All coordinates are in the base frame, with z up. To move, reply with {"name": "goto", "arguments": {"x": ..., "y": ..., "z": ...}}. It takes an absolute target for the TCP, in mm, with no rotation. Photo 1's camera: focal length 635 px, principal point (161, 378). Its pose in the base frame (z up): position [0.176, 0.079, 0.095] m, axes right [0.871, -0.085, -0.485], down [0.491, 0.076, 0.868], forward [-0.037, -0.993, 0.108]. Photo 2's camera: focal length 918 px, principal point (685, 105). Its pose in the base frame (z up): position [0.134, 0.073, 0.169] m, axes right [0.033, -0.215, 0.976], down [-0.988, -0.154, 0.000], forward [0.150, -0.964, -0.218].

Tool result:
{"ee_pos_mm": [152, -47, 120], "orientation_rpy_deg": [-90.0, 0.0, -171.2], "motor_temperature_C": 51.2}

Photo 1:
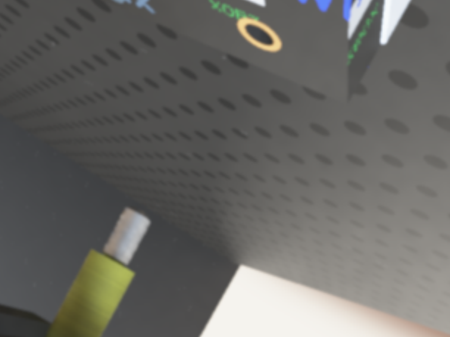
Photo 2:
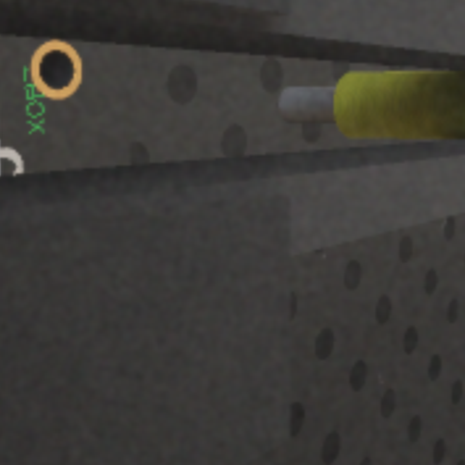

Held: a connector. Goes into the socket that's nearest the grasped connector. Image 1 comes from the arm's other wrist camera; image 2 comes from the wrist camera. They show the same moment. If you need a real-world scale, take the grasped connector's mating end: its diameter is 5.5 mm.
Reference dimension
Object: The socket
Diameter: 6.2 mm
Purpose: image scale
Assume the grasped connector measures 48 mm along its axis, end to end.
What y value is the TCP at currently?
-47 mm

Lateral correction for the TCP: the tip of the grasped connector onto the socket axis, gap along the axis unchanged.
{"name": "goto", "arguments": {"x": 157, "y": -43, "z": 120}}

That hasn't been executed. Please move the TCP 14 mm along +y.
{"name": "goto", "arguments": {"x": 152, "y": -33, "z": 120}}
